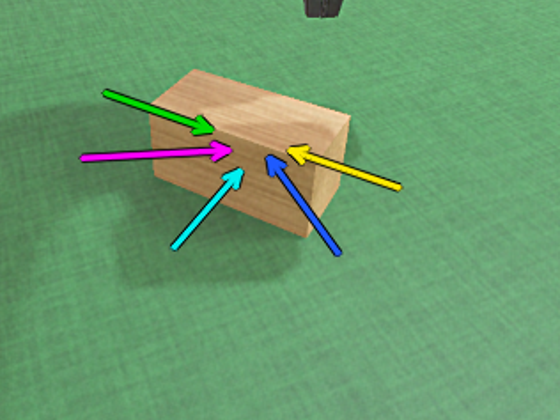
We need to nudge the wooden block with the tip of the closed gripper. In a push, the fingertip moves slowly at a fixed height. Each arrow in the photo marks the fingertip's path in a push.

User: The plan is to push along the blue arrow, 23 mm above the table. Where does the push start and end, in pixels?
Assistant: From (338, 253) to (269, 158)

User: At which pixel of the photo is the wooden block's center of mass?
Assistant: (246, 147)

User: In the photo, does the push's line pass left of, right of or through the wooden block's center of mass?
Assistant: Right of it

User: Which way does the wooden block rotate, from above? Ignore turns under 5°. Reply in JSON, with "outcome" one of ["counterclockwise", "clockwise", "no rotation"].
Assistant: {"outcome": "counterclockwise"}
